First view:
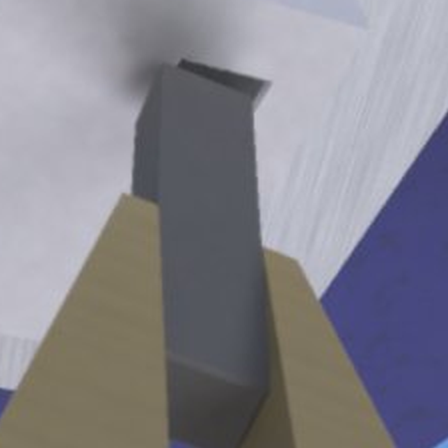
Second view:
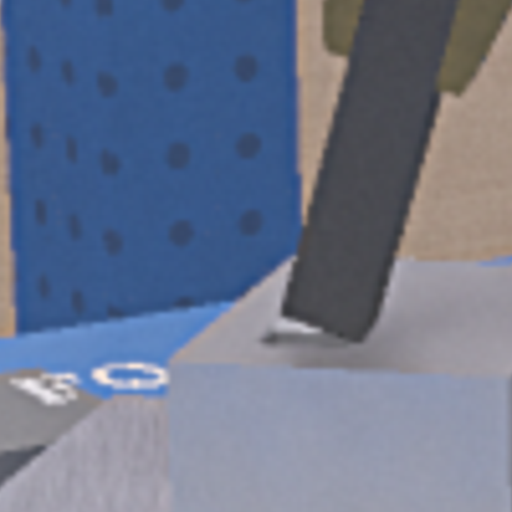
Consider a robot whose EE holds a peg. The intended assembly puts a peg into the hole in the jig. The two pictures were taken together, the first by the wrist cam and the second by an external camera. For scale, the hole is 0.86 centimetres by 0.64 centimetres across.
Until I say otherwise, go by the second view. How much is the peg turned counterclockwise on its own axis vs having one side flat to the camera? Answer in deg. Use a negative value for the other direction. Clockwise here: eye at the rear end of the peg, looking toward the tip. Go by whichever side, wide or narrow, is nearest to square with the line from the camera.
-8.3
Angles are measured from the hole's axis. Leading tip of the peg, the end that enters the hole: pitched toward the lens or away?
Away
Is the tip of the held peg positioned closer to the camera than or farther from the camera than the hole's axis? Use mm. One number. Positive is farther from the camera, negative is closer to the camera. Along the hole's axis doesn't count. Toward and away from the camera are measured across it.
-0.7
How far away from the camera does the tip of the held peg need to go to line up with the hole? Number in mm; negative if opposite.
0.7
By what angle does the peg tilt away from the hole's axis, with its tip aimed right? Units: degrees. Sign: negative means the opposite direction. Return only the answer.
-14.9
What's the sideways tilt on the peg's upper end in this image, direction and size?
Right, 14.9°
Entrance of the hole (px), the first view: [208, 100]
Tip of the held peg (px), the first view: [193, 108]
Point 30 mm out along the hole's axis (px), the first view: [293, 345]
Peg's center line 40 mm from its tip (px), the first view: [193, 336]
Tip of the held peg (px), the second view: [328, 318]
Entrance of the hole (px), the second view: [308, 336]
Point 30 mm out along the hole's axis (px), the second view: [300, 23]
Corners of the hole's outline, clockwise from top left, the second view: [255, 342], [274, 326], [361, 330], [343, 346]
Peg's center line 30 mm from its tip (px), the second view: [406, 38]
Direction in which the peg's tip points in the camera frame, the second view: [-0.22, 0.83, 0.52]
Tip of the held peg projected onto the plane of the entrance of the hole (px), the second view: [329, 337]
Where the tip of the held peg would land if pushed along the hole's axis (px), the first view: [189, 94]
